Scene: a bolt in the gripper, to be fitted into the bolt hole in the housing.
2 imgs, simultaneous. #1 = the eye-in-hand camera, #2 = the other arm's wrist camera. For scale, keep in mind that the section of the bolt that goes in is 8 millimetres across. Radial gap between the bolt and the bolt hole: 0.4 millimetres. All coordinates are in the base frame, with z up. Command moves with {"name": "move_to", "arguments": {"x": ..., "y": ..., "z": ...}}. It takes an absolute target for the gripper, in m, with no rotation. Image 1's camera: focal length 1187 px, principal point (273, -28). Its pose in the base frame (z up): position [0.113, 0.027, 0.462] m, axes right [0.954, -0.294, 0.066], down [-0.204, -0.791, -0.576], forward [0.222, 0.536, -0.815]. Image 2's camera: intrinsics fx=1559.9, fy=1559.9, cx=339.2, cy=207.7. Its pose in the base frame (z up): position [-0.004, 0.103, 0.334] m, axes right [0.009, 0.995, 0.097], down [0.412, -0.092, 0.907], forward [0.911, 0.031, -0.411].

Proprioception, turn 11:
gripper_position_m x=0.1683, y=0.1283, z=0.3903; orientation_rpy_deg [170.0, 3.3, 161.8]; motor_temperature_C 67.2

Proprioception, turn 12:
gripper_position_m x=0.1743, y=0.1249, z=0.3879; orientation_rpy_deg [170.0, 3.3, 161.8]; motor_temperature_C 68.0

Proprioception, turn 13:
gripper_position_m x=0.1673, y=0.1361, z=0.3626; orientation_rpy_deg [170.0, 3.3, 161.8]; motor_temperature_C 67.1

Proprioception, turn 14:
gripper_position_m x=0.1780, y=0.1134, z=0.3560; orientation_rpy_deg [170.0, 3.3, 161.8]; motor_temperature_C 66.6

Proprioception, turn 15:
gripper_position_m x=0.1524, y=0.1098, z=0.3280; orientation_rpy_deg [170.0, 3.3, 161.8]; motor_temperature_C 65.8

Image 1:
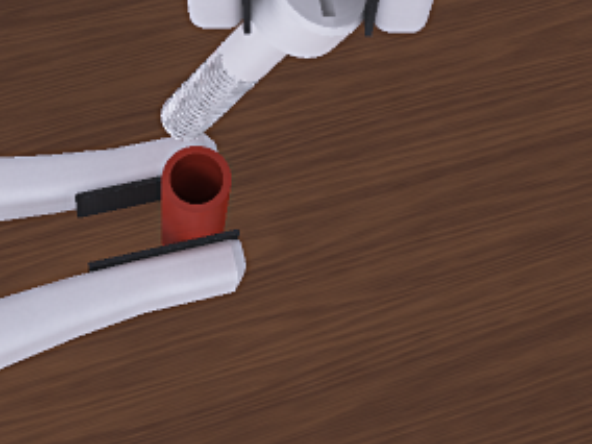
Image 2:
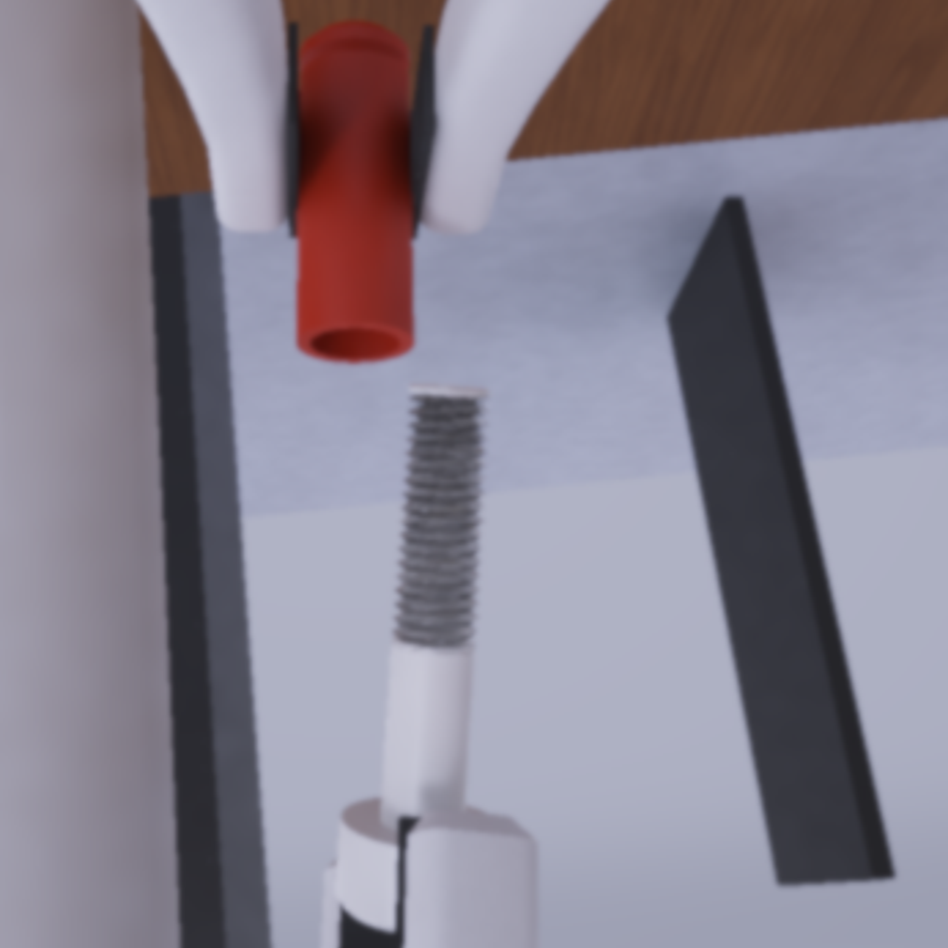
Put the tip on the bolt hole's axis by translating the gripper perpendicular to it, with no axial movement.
{"name": "move_to", "arguments": {"x": 0.1525, "y": 0.1009, "z": 0.3271}}
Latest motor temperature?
65.8 C
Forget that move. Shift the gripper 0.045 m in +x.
{"name": "move_to", "arguments": {"x": 0.1974, "y": 0.1098, "z": 0.3280}}
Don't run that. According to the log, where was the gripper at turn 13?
x=0.1673, y=0.1361, z=0.3626
